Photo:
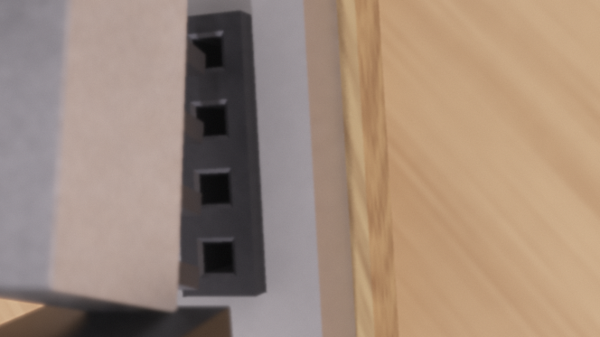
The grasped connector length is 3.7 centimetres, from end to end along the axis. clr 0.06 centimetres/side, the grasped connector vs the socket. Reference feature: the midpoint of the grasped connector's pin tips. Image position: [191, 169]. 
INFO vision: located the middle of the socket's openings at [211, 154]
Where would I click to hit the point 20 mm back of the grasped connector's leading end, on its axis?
[112, 126]
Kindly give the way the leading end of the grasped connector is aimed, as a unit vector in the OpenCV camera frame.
[0.37, 0.24, 0.90]
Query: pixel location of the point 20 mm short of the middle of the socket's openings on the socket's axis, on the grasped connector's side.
[139, 155]
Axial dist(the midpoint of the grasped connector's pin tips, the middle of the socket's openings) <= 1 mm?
No
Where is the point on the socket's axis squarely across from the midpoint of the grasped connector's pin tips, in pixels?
[190, 154]
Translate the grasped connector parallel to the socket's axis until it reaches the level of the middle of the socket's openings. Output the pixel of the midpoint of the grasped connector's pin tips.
[212, 168]
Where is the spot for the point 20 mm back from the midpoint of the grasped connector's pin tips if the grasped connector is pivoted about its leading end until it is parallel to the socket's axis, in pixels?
[111, 172]
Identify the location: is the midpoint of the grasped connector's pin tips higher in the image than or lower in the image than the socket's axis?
Lower
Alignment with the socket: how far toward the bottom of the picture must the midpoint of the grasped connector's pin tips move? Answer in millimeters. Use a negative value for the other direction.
-1.6
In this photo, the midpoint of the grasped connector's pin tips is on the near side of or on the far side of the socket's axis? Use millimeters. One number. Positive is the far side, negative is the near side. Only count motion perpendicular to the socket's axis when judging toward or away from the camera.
-0.1
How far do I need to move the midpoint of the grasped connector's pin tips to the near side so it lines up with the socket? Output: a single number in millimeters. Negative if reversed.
-0.1
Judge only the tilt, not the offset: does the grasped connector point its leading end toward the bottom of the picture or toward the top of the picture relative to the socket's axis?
Down
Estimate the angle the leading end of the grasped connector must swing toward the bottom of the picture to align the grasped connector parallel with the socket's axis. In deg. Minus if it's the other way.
-12.5
